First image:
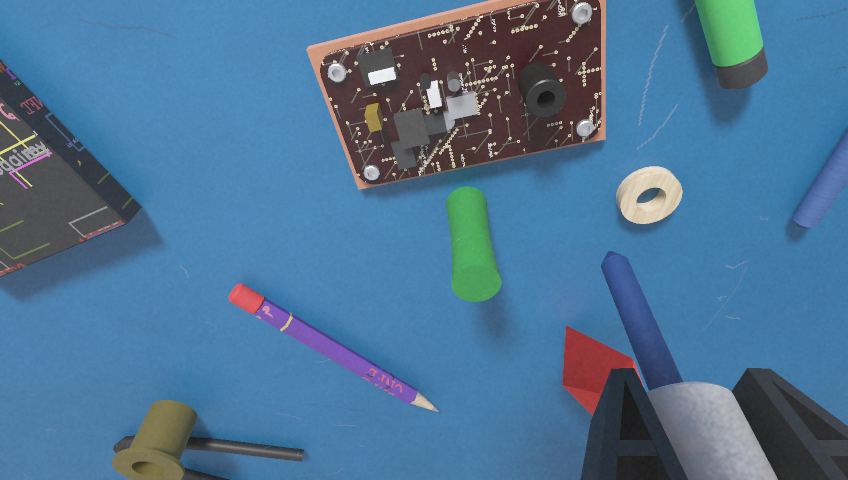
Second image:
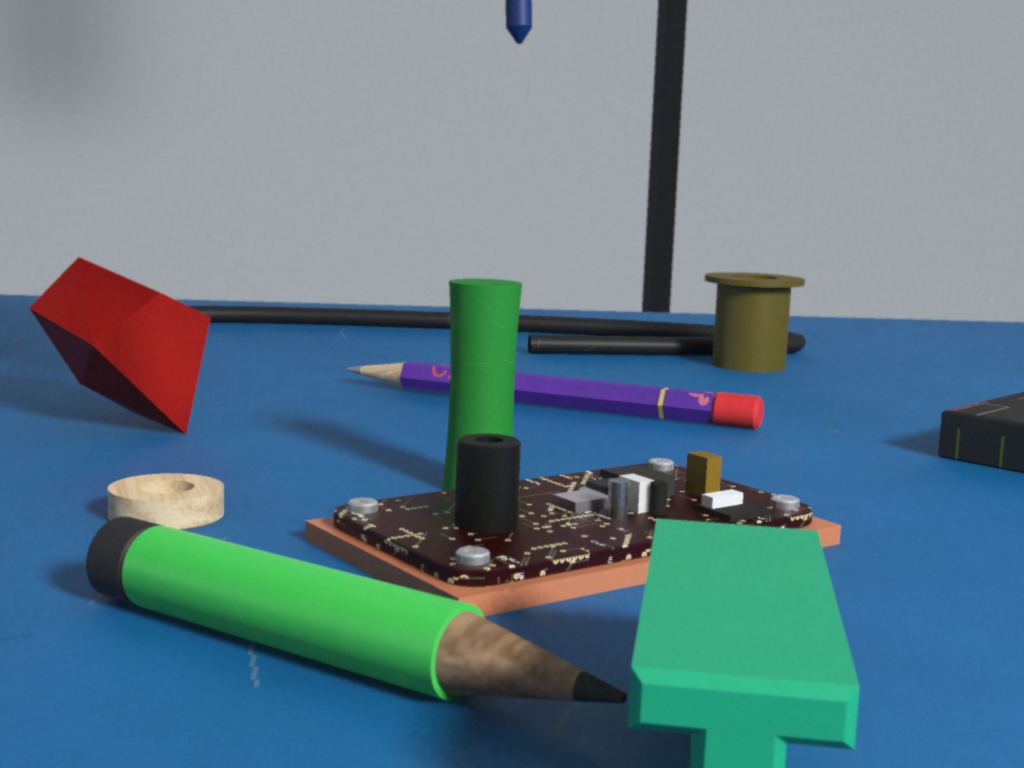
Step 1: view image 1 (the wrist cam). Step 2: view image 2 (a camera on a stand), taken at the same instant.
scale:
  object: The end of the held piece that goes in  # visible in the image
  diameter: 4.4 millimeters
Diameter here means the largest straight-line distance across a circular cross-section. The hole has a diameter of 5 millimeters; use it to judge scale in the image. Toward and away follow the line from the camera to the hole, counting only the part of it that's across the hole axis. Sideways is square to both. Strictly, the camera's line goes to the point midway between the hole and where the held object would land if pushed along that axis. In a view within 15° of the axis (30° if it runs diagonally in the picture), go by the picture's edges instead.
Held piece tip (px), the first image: (609, 252)
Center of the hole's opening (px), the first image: (546, 99)
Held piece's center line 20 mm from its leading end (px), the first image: (653, 356)
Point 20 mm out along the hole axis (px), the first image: (562, 130)
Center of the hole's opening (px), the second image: (488, 439)
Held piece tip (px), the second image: (519, 43)
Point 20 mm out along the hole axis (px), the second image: (492, 325)
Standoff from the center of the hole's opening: 67 mm
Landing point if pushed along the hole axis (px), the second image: (504, 438)
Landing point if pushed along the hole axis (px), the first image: (535, 99)

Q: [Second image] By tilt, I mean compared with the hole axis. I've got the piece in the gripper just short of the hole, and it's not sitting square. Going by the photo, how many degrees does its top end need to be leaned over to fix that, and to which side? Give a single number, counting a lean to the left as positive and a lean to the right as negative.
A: -3°

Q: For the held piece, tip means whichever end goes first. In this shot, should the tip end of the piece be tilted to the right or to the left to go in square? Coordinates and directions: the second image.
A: It should be tilted to the left.

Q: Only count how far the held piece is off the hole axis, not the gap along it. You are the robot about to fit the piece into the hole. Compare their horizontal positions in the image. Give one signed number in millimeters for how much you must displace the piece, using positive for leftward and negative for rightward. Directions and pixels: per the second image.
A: +3 mm

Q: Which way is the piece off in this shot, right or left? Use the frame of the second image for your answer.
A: It's off to the right.

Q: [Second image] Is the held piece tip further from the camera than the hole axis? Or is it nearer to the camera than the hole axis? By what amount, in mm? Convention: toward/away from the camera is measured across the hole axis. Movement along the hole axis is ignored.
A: Further, 1 mm

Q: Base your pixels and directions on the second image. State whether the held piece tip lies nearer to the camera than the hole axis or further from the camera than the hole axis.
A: Further

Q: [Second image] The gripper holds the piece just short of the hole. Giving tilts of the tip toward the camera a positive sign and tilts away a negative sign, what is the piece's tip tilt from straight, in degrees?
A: +5°

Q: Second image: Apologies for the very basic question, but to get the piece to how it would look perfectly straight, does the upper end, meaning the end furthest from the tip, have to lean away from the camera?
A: No
